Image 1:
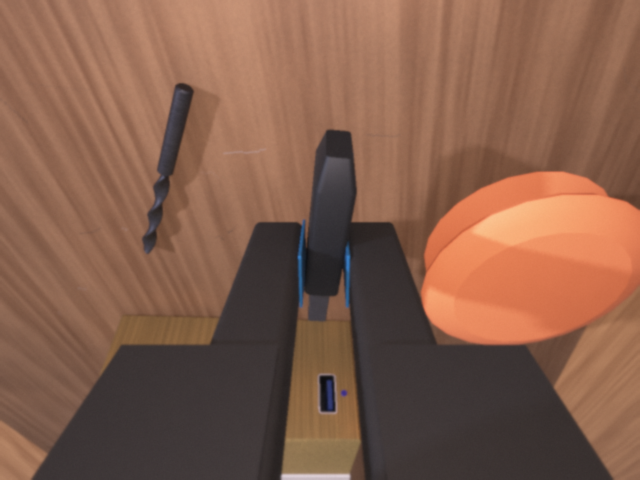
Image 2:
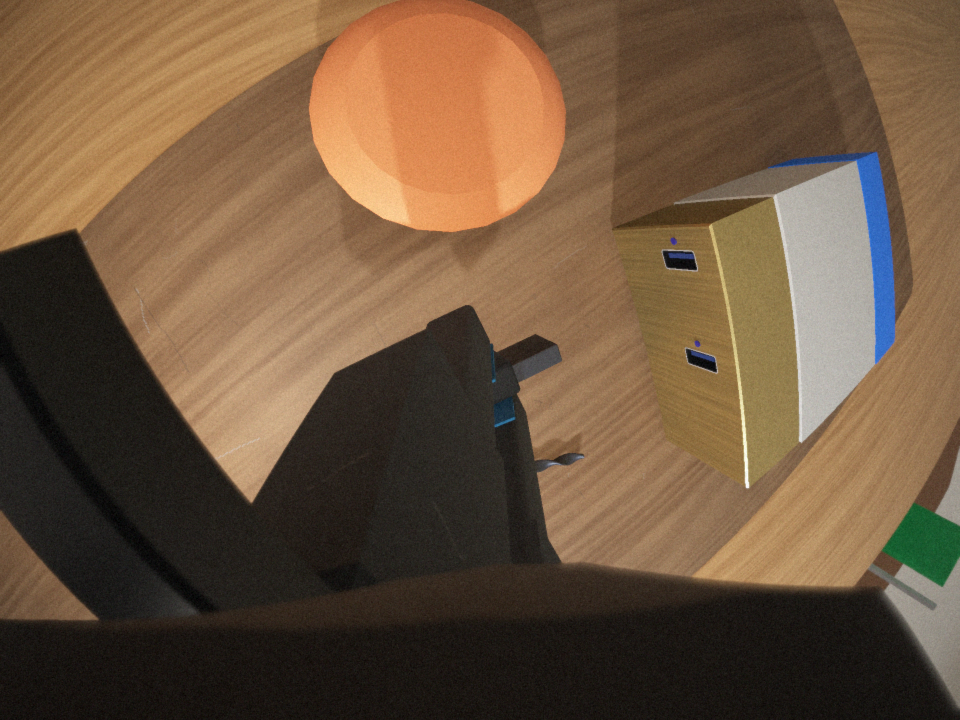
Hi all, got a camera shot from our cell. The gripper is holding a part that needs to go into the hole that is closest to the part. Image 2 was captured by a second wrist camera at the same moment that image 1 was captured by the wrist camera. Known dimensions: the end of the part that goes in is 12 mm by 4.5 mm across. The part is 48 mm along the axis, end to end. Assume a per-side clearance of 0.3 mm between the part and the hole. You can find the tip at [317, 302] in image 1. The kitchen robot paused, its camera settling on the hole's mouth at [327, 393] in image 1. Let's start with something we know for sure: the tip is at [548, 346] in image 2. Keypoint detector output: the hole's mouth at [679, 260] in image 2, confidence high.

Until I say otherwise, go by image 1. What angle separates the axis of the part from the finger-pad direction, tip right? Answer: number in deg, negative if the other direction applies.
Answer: -6

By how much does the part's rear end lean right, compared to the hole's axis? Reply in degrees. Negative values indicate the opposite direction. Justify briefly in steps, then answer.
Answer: Tip at [317, 302]
30 mm back along its center line: [329, 215]
If it were straight, that would be at [327, 215]
The difference has a component of 1.3 px right
At about 4.69 px/mm, that's 1.3 / 4.69 = 0.3 mm
Its rear end leans asin(0.3 / 30) = 1° that way, so its tip points left
=> 1

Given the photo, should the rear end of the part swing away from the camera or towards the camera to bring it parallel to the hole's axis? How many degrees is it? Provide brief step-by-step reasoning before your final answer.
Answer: Tip at [317, 302]
30 mm back along its center line: [329, 215]
If it were straight, that would be at [327, 215]
The difference has a component of 0.3 px away from the camera
At about 3.06 px/mm, that's 0.3 / 3.06 = 0.1 mm
Its rear end leans asin(0.1 / 30) = 0° that way
=> 0°

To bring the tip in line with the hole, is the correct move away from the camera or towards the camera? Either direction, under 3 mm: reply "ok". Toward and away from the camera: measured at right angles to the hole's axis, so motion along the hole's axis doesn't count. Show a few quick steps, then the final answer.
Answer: Image 1: tip at [317, 302], hole at [327, 393]
Image 2: tip at [548, 346], hole at [679, 260]
Let g be the gap along the axis, d the offset away from image 1's camera, and s the offset to the right in image 1
s ≈ -7.0 mm
In image 1 it looks 21.1 mm out along the axis: 0.46 g + 0.89 d + 0.05 s = 21.1
In image 2 it looks 36.3 mm out along the axis: 0.78 g + 0.55 d - 0.29 s = 36.3
Solving: g = 42.4 mm, d = 2.2 mm
=> ok
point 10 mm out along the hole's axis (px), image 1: [330, 377]
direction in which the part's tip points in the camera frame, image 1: [-0.10, 0.73, 0.68]
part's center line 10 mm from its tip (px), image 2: [512, 364]
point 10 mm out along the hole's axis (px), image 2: [652, 272]
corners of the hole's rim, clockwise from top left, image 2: [661, 250], [693, 251], [697, 270], [666, 267]
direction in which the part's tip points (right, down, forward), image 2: [0.89, -0.42, 0.17]
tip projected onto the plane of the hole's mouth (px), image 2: [676, 282]
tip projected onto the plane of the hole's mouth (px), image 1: [307, 383]
